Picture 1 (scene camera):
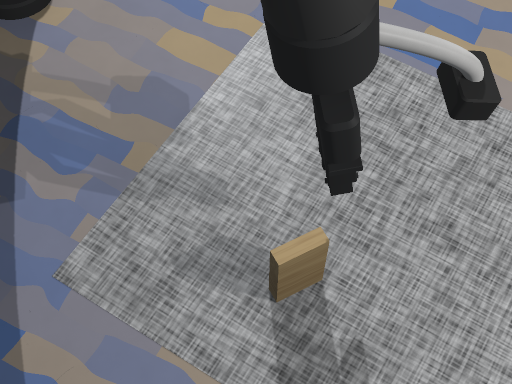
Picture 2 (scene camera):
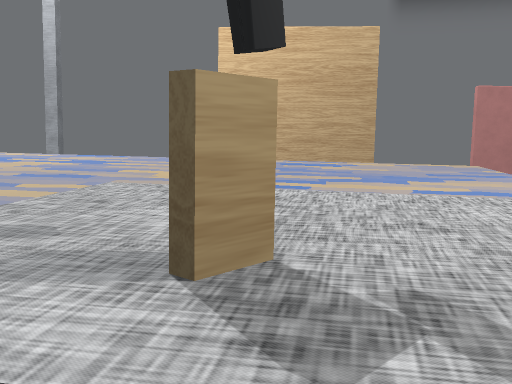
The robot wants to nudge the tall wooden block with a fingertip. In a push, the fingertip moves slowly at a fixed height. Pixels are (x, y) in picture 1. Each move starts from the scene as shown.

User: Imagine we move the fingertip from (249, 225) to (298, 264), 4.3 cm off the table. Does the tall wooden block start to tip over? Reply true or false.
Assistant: true

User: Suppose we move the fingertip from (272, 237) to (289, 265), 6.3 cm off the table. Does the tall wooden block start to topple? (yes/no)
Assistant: yes
